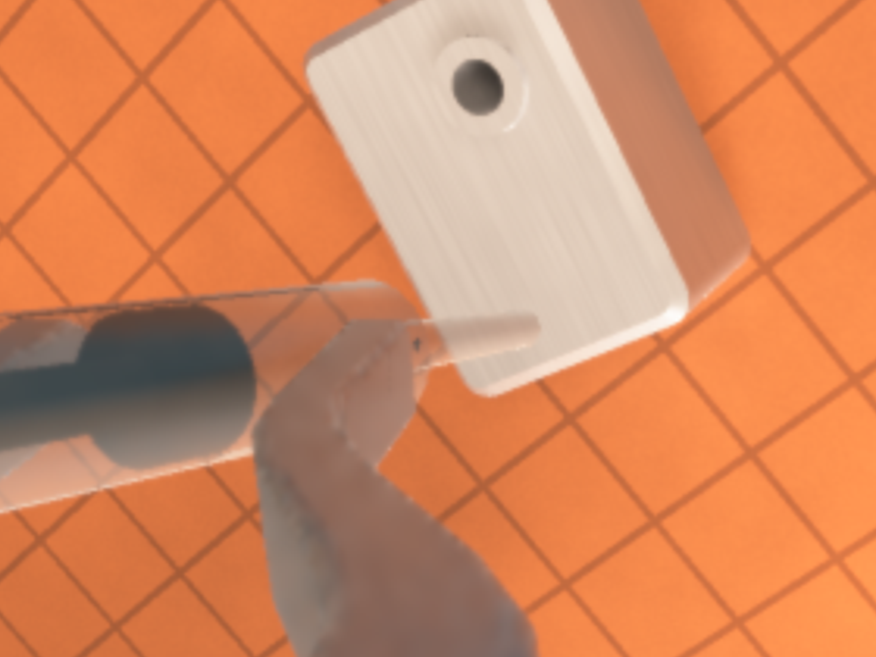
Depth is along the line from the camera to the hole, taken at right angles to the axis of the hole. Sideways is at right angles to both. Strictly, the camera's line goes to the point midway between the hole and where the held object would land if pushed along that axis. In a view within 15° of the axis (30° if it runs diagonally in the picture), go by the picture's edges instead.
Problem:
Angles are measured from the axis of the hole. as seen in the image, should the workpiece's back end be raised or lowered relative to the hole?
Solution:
it should be lowered.
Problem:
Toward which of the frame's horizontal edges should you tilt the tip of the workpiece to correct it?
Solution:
Toward the top edge
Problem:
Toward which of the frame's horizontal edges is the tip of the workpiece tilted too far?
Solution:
Toward the bottom edge
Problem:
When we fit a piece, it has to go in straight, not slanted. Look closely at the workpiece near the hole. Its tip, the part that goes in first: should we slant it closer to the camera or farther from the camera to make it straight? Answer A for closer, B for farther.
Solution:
B
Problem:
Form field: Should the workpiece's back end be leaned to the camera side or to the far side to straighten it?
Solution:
The back end should be leaned 2° to the camera side.
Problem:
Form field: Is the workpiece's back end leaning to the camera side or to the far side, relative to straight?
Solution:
The back end leans 2° to the far side.
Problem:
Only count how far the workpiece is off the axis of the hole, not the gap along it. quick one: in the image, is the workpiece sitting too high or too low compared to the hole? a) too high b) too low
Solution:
b
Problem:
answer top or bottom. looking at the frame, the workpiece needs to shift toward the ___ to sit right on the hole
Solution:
top
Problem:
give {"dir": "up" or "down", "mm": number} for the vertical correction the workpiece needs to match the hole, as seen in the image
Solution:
{"dir": "up", "mm": 25.2}
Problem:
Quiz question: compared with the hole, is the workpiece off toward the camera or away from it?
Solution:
Toward it
